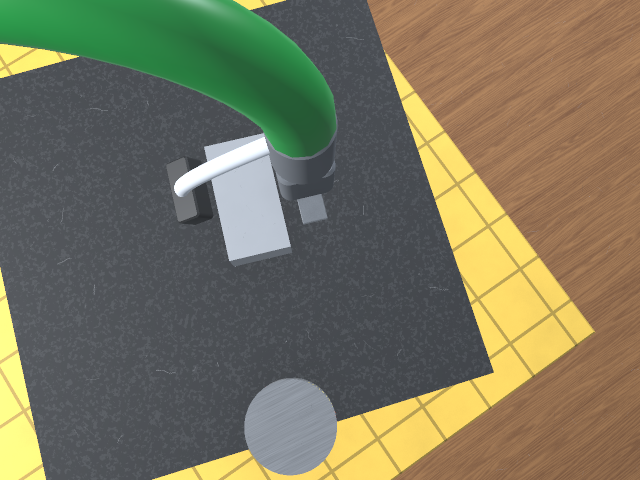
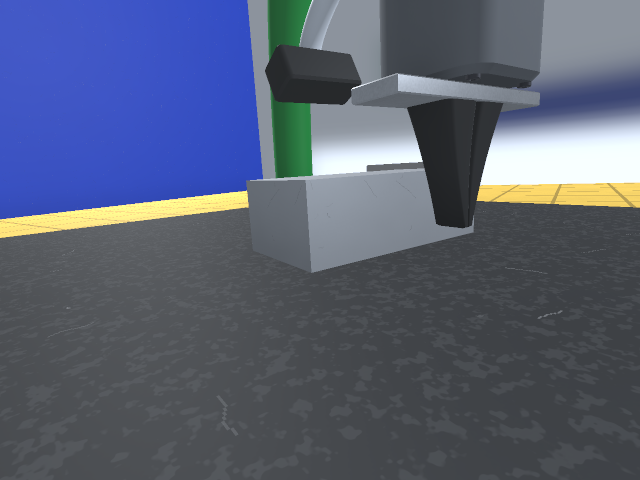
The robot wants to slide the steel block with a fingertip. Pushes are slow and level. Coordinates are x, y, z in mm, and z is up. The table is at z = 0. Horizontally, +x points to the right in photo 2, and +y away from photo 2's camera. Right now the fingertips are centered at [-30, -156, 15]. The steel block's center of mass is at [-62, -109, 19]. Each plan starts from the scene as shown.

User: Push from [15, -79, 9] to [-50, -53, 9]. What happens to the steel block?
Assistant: It slides, and turns counterclockwise by about 25° (seen from above).

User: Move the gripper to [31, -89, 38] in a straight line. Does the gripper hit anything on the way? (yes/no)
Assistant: no

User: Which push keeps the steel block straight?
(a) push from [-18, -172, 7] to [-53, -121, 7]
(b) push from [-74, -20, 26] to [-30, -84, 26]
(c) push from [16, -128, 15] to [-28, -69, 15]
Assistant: (a)

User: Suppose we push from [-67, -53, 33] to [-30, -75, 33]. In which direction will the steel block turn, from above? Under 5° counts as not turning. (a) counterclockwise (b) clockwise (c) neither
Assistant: b

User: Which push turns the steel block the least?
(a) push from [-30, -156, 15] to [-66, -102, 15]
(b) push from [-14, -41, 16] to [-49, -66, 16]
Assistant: (a)

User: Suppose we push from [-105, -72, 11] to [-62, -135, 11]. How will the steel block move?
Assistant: It slides, and turns counterclockwise by about 30° (seen from above).

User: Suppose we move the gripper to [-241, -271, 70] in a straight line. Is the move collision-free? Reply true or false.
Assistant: true

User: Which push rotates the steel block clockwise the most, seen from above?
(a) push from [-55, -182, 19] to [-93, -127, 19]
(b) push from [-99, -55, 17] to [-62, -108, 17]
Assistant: (a)

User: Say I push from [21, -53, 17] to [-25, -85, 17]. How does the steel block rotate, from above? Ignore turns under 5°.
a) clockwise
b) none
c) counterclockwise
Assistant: b

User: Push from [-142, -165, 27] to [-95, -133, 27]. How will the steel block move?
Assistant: It slides along with almost no turn.
